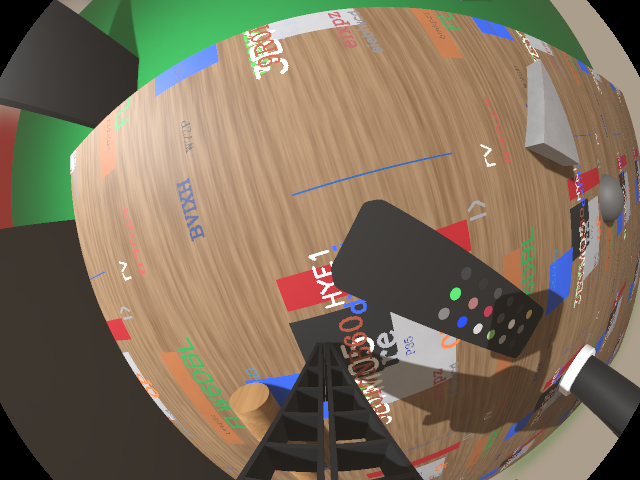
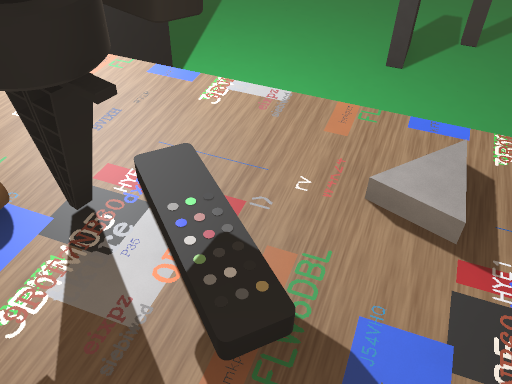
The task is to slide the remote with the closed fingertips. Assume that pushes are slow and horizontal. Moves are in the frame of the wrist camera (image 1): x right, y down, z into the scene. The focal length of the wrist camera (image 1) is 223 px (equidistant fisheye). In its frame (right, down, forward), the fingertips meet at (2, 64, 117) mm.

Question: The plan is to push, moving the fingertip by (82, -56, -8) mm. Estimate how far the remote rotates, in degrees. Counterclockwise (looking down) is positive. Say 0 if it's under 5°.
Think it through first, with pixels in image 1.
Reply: The push goes from (324, 351) to (466, 252).
In image 1, it goes mostly right.
The center of mass is at (468, 299). Projected to the push's height, it's at (464, 297).
The push's line passes above the center of mass.
Pushing right, above the center of mass, turns it clockwise.
Answer: -34

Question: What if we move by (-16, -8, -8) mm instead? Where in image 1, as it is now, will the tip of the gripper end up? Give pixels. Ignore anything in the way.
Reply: (293, 345)
